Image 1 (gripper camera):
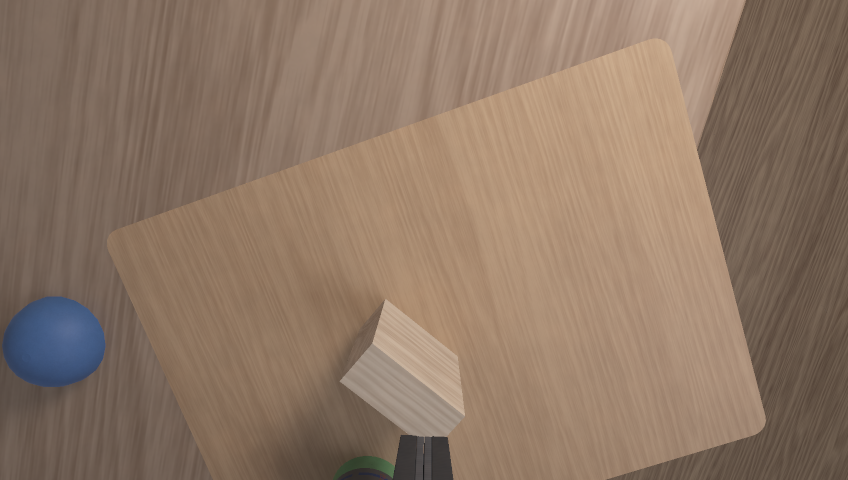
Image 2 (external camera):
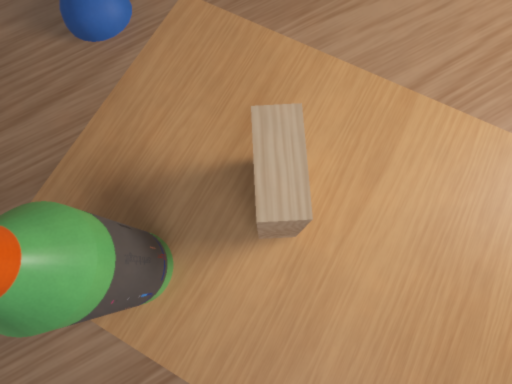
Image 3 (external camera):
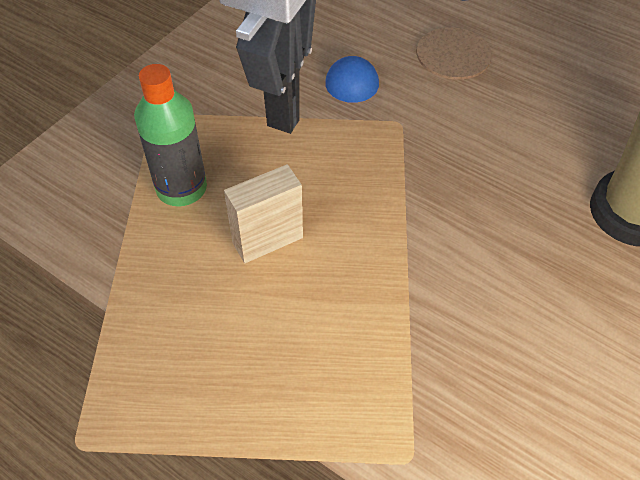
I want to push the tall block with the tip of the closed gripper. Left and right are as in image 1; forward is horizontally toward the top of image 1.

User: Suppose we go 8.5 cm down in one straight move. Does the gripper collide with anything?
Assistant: No.
